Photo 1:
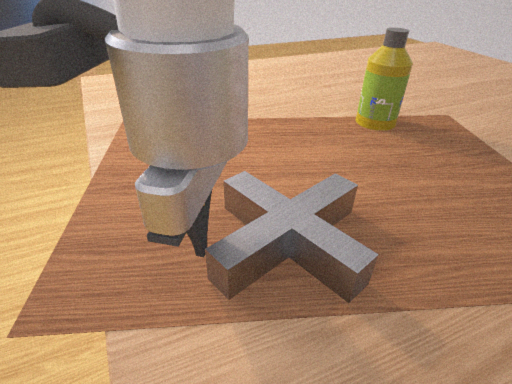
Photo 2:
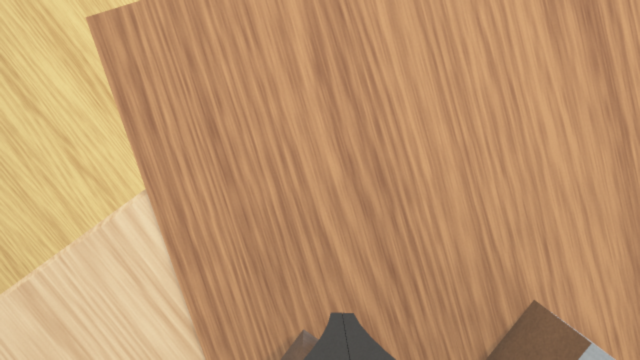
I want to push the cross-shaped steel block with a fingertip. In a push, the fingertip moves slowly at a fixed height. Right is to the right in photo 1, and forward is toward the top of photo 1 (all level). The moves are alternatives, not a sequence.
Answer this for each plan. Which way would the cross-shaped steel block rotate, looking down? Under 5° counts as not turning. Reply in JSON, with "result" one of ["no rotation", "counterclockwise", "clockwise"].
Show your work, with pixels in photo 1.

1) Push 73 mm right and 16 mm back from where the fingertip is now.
Center of mass: (289, 227)
Path: (201, 253) to (295, 270)
Looking along the push, its line passes 42 mm right of the center of mass.
Pushing on the right turns it counterclockwise.
Answer: {"result": "counterclockwise"}

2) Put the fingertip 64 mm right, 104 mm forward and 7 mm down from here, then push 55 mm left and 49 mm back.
Center of mass: (289, 227)
Path: (275, 187) to (219, 215)
Looking along the push, its line passes 62 mm right of the center of mass.
Pushing on the right turns it counterclockwise.
Answer: {"result": "counterclockwise"}

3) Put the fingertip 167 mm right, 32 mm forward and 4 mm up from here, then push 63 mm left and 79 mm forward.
Center of mass: (289, 227)
Path: (398, 226) to (313, 175)
Looking along the push, its line passes 77 mm right of the center of mass.
Pushing on the right turns it counterclockwise.
Answer: {"result": "counterclockwise"}

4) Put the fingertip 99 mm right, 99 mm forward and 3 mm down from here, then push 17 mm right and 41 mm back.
Center of mass: (289, 227)
Path: (309, 187) to (333, 212)
Looking along the push, its line passes 53 mm left of the center of mass.
Pushing on the left turns it clockwise.
Answer: {"result": "clockwise"}

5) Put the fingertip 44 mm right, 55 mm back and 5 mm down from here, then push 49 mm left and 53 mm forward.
Center of mass: (289, 227)
Path: (257, 320) to (196, 259)
Looking along the push, its line passes 76 mm left of the center of mass.
Pushing on the left turns it clockwise.
Answer: {"result": "clockwise"}
